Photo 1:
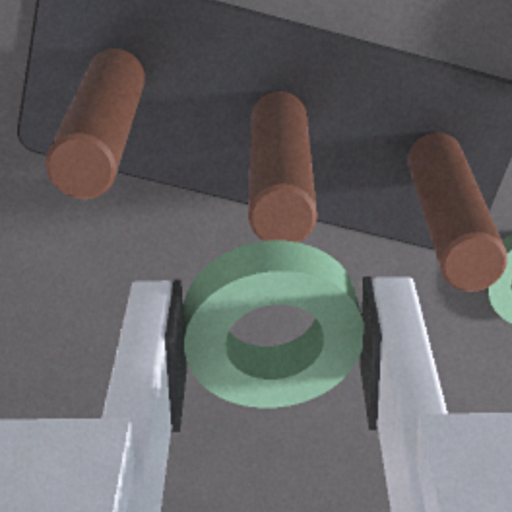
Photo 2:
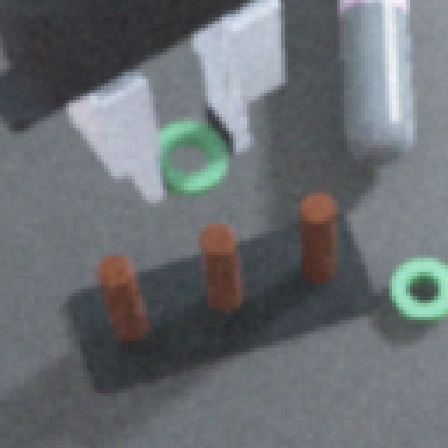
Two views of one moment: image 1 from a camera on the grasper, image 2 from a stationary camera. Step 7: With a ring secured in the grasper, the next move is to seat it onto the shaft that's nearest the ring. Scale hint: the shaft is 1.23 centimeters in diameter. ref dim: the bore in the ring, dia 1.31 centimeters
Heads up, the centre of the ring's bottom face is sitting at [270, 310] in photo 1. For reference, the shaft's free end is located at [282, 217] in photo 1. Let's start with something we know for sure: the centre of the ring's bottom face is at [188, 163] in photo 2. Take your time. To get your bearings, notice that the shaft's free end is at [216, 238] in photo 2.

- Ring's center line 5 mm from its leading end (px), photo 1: [273, 334]
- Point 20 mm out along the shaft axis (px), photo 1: [284, 271]
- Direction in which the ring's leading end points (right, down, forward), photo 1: [-0.09, -0.64, 0.77]
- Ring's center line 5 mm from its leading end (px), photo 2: [189, 157]
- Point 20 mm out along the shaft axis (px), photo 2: [212, 212]
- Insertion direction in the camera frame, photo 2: [-0.03, 0.43, 0.90]
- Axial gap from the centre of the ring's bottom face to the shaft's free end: 45.1 mm
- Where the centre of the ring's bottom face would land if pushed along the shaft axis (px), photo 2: [198, 225]
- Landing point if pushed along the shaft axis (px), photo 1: [268, 177]
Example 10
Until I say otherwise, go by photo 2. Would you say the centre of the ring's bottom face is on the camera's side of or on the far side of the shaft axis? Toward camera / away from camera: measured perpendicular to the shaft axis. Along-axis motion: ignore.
Far side
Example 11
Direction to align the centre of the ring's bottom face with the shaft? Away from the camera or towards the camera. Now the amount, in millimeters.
Towards, 6.1 mm
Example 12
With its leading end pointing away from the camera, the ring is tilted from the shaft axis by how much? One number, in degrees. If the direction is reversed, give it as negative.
6
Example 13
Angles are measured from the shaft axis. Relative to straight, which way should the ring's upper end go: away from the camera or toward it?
Its upper end should go away from the camera.
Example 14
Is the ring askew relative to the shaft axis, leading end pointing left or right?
Left
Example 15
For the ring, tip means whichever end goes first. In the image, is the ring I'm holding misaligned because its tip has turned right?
No
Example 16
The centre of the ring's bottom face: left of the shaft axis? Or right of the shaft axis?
Left
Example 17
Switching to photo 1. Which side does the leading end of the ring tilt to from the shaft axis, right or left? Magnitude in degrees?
Left, 5 degrees
